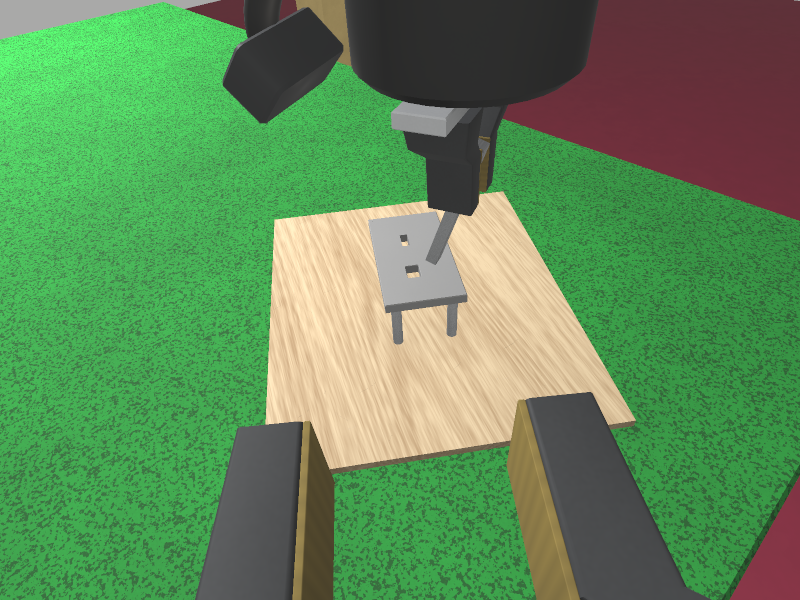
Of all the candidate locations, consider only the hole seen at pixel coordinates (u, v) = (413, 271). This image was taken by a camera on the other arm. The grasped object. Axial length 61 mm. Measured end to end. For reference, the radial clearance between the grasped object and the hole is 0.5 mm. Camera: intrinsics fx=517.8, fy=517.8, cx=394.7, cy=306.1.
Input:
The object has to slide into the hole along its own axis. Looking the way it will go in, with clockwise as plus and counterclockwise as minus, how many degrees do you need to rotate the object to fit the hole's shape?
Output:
-33°
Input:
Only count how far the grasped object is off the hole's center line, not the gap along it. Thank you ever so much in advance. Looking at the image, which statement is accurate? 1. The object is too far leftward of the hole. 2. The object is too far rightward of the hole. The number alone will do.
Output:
2
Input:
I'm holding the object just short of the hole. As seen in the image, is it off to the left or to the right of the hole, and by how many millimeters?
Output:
To the right, 9.7 mm
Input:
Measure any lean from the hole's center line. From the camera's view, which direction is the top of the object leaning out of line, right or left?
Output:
Right
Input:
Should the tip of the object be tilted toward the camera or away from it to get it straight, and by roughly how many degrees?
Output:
Toward the camera, 3°
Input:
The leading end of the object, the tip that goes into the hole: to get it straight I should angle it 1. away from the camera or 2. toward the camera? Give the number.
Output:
2
